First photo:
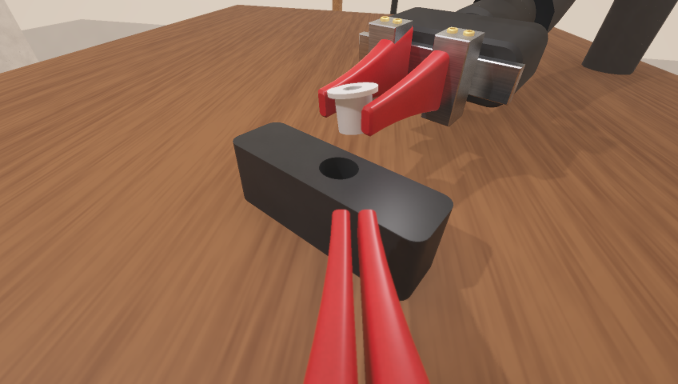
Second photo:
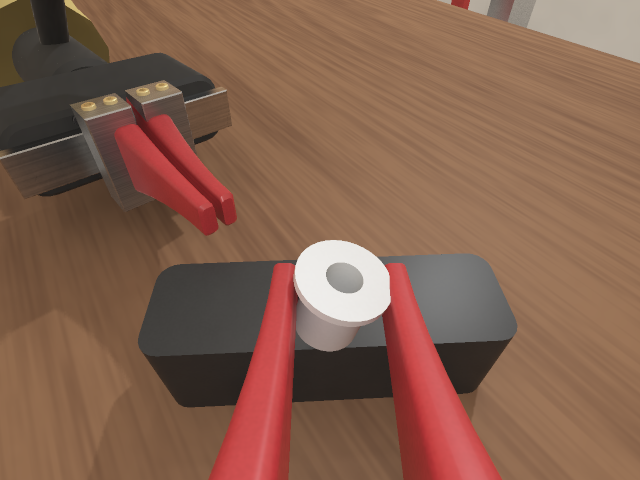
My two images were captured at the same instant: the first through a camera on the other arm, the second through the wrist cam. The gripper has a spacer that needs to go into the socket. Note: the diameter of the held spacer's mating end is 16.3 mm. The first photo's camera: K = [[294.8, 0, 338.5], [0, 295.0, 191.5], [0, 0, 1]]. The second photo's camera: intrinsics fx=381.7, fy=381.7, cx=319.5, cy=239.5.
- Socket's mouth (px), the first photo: (338,167)
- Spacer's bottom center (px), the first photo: (356,128)
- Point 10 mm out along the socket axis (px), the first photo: (339,148)
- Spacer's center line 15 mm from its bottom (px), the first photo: (353,95)
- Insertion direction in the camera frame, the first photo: [-0.04, 0.78, 0.62]
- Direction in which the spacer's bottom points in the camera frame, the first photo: [0.13, 0.86, 0.49]
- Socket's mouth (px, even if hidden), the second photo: (316,305)
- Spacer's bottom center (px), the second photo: (325,321)
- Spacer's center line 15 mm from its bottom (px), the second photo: (341,286)
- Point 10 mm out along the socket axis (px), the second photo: (316,285)
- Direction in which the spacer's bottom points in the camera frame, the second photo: [-0.22, 0.67, 0.70]
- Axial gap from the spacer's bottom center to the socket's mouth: 14 mm
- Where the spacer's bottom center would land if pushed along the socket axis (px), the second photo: (324,348)
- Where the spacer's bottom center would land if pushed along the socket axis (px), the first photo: (354,154)
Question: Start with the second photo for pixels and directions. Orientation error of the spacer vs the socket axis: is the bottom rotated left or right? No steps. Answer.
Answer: Left
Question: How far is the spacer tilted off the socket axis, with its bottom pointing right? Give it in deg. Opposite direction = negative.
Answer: -13
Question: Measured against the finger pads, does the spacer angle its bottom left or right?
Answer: Left
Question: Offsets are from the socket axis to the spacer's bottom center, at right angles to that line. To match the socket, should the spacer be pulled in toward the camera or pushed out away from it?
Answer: Pushed out
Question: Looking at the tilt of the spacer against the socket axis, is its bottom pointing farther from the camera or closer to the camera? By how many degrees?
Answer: 0 deg
